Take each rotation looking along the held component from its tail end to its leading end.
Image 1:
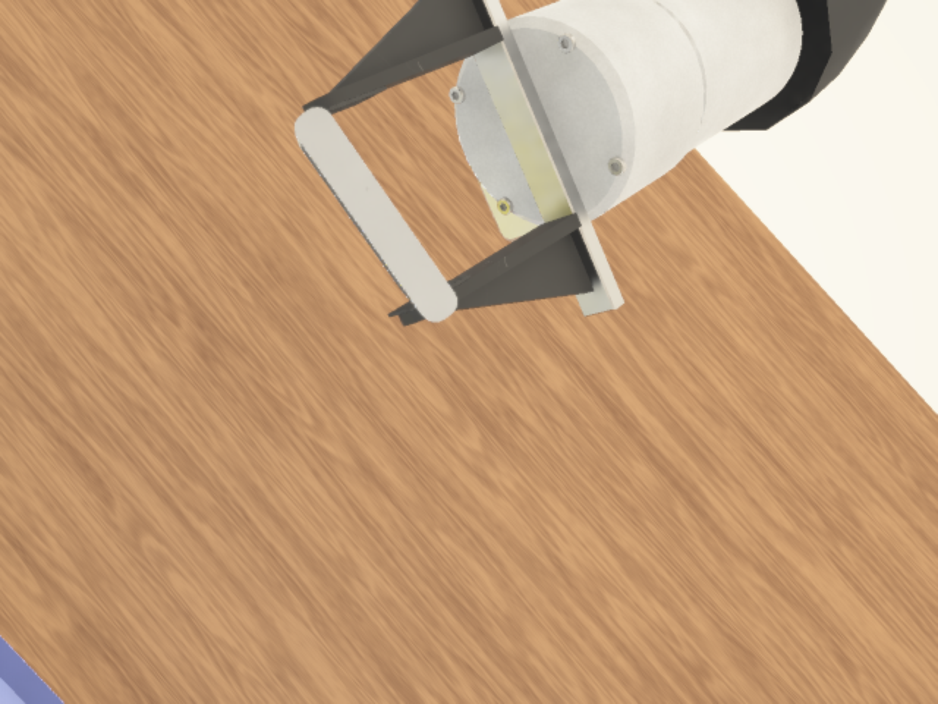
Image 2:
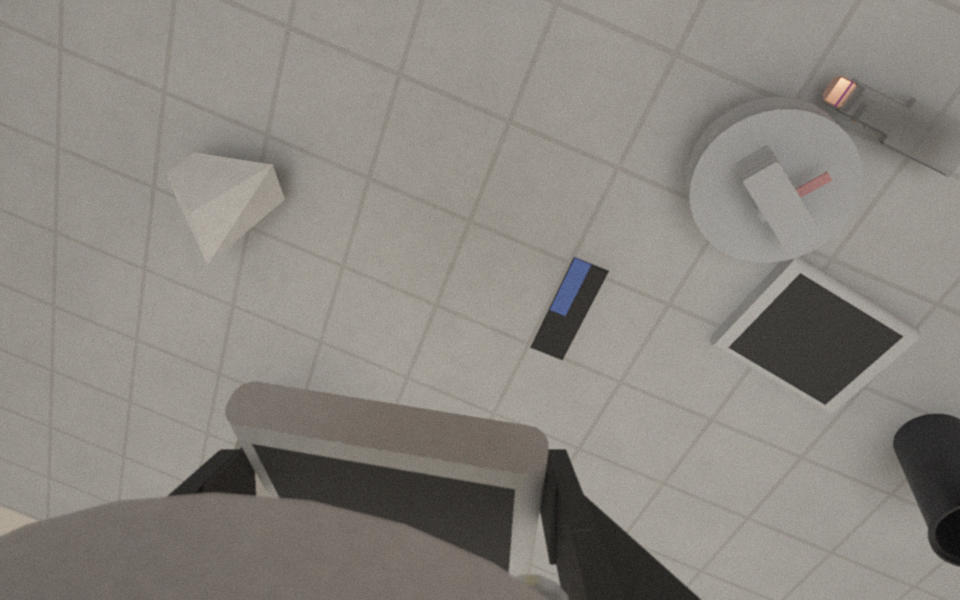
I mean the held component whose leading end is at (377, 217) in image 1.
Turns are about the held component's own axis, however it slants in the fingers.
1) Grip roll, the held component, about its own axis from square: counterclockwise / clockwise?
clockwise

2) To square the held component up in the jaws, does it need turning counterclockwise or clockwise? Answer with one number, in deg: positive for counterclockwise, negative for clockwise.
11
